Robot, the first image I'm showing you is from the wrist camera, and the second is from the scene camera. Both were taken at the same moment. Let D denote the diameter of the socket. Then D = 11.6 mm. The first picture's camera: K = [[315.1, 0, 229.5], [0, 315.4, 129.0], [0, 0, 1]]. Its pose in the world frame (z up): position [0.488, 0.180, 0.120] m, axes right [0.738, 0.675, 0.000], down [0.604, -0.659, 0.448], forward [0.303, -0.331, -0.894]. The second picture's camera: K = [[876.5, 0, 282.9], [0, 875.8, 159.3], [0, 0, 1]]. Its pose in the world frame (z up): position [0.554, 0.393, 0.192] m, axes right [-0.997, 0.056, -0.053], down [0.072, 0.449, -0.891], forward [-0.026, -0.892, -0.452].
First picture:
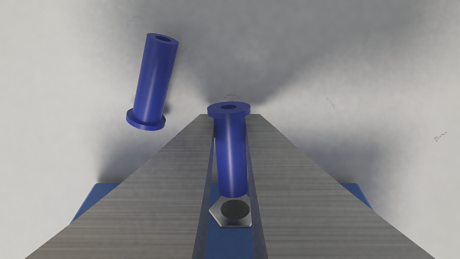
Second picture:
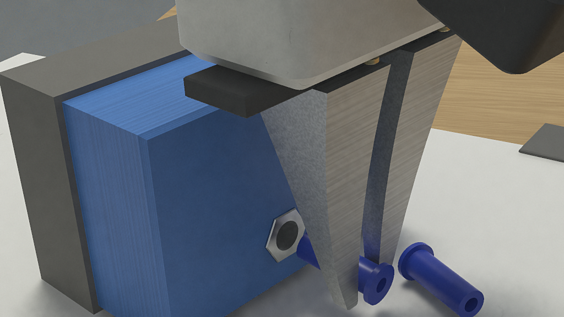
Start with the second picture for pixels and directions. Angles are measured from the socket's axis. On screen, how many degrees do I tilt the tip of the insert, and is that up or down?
3.0°, down

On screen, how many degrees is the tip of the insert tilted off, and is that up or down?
3.0°, up

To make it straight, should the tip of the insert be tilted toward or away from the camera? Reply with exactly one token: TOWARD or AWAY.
AWAY

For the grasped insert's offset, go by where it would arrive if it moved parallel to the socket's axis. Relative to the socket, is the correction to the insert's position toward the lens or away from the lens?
Toward the lens

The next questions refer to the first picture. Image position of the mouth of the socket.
[235, 209]

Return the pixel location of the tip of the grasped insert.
[233, 190]

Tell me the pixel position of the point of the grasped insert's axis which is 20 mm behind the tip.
[230, 141]

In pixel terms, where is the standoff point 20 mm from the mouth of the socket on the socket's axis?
[235, 166]

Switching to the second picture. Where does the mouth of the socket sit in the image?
[287, 235]

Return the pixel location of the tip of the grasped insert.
[306, 244]

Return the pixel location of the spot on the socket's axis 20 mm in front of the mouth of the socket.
[328, 254]

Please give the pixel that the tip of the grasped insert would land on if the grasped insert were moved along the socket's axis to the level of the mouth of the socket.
[288, 236]

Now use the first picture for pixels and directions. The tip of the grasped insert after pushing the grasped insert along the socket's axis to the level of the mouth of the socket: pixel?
[233, 208]
